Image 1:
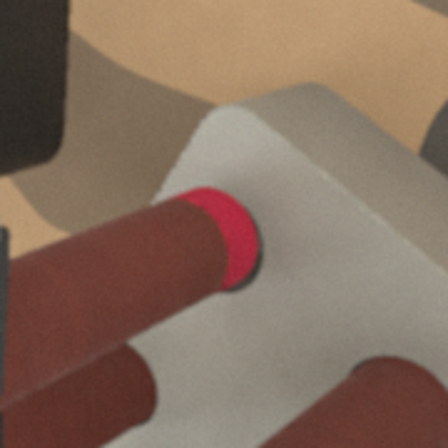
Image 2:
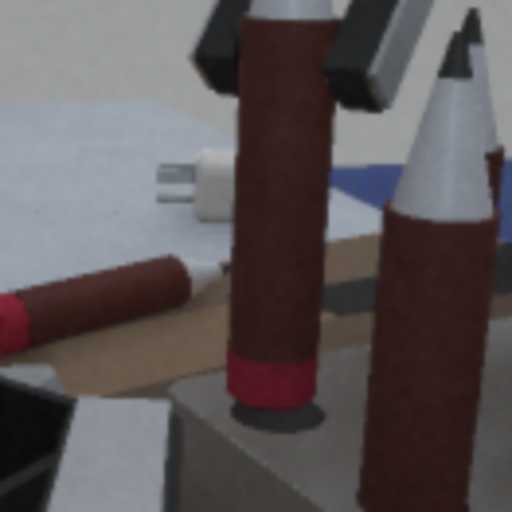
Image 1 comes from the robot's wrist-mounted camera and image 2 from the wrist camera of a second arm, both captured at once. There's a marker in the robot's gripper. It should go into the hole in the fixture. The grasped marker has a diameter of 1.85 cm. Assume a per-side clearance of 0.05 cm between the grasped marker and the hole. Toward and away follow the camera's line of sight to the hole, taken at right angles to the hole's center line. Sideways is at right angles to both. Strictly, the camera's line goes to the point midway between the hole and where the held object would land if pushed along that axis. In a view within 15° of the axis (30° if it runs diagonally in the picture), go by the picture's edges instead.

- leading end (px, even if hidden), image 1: (213, 235)
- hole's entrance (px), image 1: (215, 242)
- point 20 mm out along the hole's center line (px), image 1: (152, 272)
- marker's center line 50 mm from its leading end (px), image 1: (28, 320)
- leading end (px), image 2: (270, 394)
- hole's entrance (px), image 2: (278, 412)
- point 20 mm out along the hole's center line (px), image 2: (283, 320)
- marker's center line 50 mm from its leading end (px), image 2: (283, 153)
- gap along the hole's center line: 3.0 mm
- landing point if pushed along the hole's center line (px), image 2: (269, 407)
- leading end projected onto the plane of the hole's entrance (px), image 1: (222, 231)
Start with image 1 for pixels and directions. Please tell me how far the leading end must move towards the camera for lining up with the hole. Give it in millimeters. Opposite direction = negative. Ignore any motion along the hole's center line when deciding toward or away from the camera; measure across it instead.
-2.5
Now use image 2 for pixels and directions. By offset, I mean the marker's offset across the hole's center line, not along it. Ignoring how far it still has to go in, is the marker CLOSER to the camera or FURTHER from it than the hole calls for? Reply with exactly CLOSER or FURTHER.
FURTHER
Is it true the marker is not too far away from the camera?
No
